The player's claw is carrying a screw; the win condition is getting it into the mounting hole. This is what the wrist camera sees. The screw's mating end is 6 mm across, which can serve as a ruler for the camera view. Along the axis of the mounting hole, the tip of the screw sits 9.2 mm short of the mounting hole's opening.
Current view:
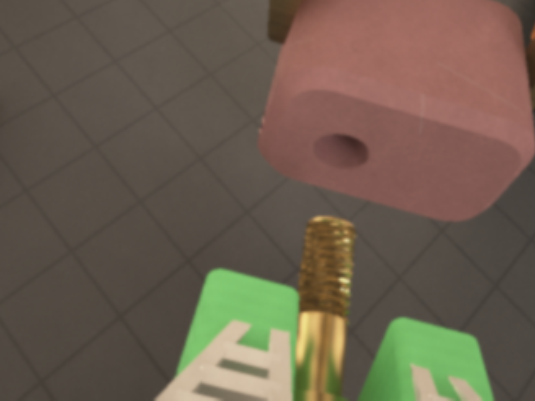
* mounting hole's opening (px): [341, 151]
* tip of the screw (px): [331, 227]
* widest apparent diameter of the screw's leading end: 50 px
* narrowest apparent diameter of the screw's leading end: 21 px
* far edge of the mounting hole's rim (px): [338, 168]
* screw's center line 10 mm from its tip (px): [321, 317]
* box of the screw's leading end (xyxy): [306, 216, 355, 237]
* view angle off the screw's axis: 66°
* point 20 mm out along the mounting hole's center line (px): [318, 313]
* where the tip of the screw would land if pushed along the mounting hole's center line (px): [340, 160]
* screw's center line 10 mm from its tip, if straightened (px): [318, 313]
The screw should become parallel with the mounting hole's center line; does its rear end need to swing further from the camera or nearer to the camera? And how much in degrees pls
nearer, 6°
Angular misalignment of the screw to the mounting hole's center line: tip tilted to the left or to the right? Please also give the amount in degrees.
left, 2°
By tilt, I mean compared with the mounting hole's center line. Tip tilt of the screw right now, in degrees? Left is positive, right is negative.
+2°
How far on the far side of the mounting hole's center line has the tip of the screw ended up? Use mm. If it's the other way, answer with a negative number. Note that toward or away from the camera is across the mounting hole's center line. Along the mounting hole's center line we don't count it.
2
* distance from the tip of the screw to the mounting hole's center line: 2 mm
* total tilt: 6°
